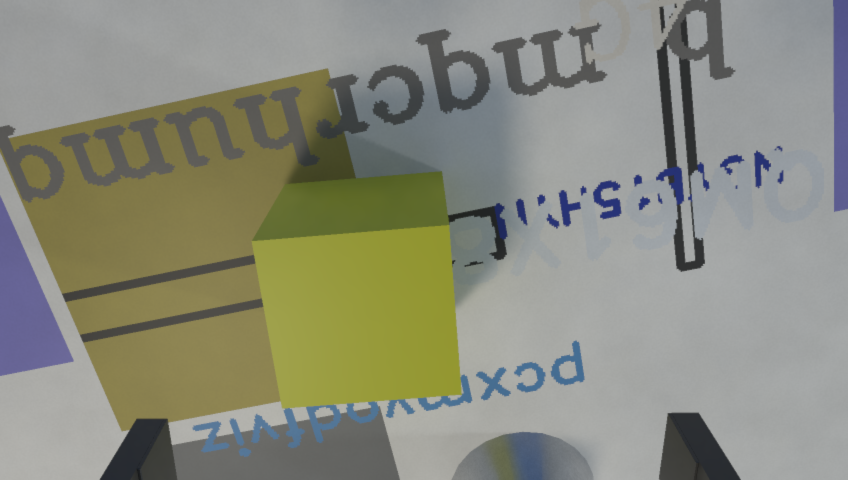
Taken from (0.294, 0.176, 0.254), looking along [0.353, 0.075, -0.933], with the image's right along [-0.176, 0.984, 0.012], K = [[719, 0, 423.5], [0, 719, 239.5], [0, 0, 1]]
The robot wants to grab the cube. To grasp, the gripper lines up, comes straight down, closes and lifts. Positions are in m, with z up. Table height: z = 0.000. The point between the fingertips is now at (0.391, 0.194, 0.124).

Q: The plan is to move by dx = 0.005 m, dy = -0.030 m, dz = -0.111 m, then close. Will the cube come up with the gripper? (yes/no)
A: yes

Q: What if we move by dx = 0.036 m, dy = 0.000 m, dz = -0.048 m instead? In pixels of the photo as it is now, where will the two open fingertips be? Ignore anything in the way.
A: (217, 447) and (576, 442)
